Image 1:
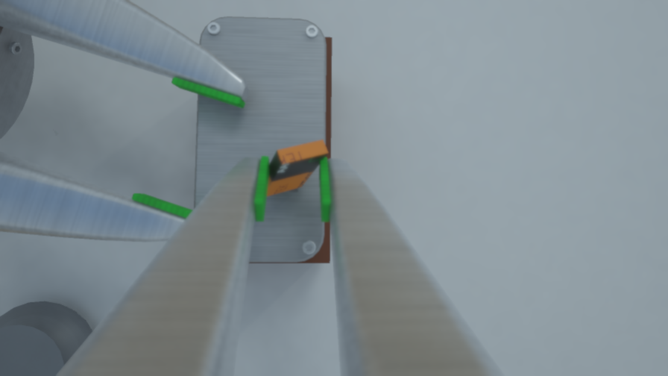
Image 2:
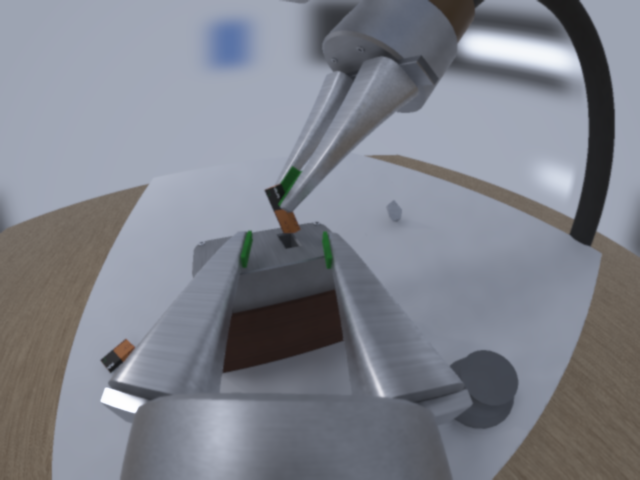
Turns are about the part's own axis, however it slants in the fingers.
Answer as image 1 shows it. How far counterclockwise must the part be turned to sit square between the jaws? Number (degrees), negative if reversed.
-21
